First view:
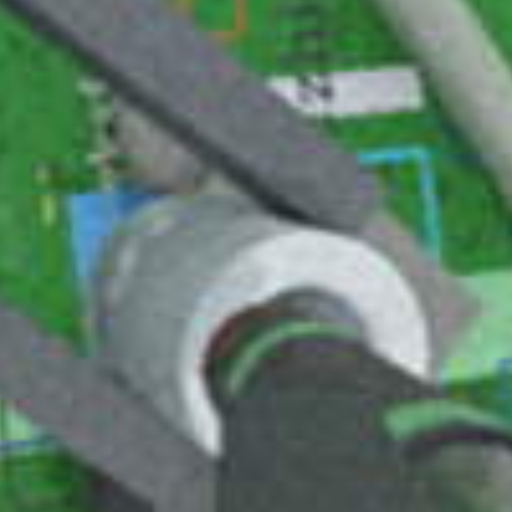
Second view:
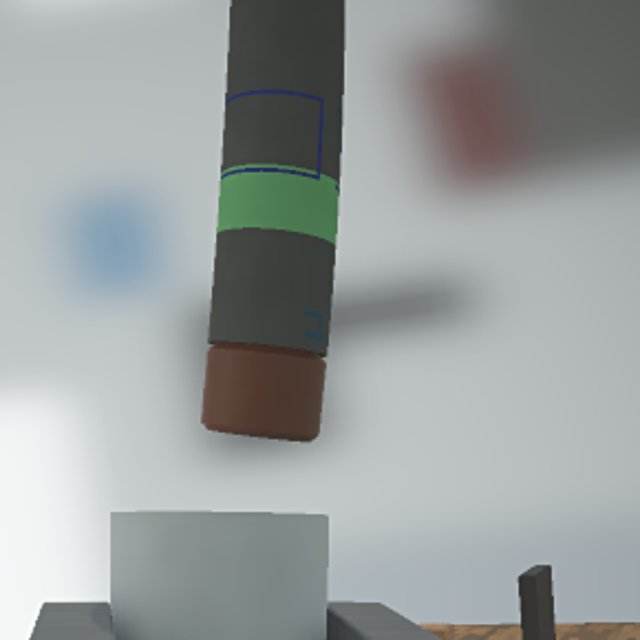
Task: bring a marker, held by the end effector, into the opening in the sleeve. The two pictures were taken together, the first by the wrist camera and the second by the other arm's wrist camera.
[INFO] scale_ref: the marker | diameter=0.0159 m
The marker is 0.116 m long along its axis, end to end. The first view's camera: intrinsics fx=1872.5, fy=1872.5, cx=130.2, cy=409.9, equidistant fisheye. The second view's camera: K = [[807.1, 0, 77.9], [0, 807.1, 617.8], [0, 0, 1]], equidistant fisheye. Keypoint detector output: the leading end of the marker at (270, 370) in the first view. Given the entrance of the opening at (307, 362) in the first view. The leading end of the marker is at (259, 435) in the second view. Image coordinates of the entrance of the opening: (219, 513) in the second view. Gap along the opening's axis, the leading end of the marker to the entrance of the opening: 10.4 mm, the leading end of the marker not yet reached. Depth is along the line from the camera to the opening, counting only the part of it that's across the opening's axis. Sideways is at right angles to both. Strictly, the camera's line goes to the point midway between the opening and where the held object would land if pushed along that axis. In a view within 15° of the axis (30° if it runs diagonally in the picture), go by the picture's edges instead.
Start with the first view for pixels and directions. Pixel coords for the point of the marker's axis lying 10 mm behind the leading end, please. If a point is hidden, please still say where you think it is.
(282, 381)
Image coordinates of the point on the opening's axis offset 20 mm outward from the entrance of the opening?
(367, 390)
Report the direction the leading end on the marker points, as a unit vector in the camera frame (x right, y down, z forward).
[-0.06, -0.14, 0.99]
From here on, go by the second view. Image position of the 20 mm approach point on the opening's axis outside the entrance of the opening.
(219, 372)
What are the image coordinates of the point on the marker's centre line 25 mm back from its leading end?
(275, 251)
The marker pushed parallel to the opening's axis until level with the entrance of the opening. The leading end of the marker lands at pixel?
(259, 513)
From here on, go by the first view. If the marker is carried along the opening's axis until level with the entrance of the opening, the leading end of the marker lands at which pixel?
(242, 356)
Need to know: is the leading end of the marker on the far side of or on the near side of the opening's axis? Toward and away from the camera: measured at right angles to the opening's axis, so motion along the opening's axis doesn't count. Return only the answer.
Near side
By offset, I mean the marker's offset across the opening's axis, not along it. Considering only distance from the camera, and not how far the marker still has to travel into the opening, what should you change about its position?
Move it farther from the camera
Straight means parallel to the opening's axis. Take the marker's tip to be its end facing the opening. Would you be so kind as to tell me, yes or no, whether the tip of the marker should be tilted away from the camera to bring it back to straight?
No
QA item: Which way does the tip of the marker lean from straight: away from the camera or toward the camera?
The tip leans 10.4° away from the camera.
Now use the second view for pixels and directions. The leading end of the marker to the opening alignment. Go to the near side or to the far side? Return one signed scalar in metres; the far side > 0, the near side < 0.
0.006
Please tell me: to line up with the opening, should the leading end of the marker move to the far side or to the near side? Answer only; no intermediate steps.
Far side
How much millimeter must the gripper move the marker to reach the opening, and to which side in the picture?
5 mm to the left
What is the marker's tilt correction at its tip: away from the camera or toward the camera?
The tip needs 8.7° toward the camera.
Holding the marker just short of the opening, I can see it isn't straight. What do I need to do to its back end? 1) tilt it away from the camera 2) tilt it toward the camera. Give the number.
1
